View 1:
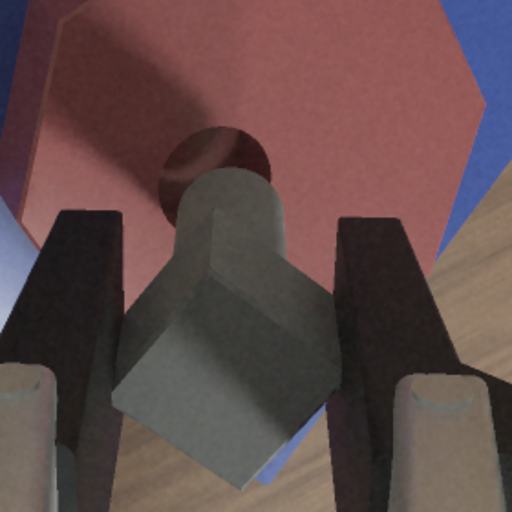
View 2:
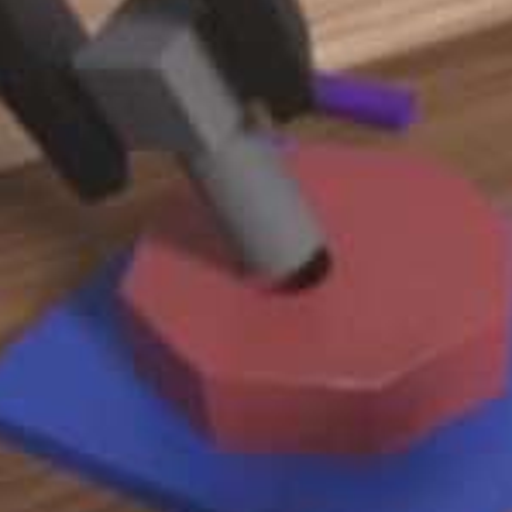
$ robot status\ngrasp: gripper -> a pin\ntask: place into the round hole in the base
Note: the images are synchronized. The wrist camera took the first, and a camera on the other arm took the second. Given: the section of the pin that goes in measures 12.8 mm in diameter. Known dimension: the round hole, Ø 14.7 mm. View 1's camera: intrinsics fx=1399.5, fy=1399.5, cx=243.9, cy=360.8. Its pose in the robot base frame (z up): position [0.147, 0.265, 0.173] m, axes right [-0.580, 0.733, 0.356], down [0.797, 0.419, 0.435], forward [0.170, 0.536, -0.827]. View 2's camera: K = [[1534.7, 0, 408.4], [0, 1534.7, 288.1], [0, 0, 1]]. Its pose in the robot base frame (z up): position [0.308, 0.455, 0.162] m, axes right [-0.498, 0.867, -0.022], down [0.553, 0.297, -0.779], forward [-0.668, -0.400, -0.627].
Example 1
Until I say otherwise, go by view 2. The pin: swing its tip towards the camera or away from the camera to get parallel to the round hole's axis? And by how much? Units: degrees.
towards, 1.0 degrees
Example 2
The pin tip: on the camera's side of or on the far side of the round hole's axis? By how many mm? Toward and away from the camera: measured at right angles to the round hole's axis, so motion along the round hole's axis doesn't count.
camera's side, 2.4 mm
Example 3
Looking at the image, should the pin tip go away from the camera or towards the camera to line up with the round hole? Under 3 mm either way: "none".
none
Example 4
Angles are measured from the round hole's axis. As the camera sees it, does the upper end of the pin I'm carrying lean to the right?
No
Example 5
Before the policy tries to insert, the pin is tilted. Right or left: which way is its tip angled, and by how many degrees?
Right, 20.9 degrees
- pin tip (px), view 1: (230, 217)
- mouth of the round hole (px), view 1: (215, 184)
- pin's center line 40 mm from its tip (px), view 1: (226, 378)
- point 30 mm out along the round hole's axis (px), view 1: (312, 279)
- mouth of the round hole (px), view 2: (283, 265)
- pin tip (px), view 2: (282, 246)
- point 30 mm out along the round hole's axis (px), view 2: (267, 94)
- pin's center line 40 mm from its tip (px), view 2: (151, 31)
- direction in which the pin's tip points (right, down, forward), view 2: [0.37, 0.68, 0.63]
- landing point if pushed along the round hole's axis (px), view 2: (284, 275)
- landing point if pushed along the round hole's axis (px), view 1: (215, 202)
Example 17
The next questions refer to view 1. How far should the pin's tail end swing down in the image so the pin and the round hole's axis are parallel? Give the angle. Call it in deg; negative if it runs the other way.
-0.4
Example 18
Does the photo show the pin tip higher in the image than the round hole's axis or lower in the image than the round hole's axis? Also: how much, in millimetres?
lower, 2.4 mm
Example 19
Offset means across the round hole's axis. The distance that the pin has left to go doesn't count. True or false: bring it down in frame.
False
